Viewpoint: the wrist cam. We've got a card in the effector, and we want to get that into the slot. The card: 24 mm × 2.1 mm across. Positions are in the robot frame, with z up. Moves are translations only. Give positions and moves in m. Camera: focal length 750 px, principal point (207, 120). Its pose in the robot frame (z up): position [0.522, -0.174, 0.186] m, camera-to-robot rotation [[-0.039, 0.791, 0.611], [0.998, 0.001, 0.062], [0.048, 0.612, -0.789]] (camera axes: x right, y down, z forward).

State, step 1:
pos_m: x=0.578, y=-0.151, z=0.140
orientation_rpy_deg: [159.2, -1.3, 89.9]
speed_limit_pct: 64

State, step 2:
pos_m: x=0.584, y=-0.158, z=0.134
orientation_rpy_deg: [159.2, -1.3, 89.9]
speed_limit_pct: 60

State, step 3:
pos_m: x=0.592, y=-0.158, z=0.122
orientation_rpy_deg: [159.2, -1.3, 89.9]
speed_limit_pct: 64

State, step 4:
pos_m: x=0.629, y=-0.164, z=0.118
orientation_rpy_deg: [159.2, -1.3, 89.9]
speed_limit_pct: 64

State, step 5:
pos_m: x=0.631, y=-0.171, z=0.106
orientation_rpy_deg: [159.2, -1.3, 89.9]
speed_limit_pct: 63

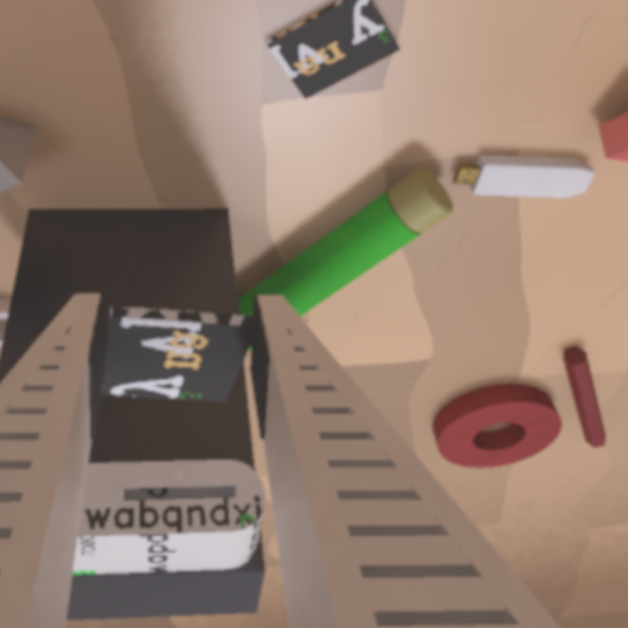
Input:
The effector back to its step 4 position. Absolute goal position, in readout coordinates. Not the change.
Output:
x=0.629, y=-0.164, z=0.118

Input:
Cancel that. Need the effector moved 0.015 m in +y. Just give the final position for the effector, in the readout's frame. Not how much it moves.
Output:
x=0.631, y=-0.156, z=0.106

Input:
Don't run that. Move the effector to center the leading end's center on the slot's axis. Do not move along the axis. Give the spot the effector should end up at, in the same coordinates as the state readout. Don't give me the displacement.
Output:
x=0.631, y=-0.167, z=0.109
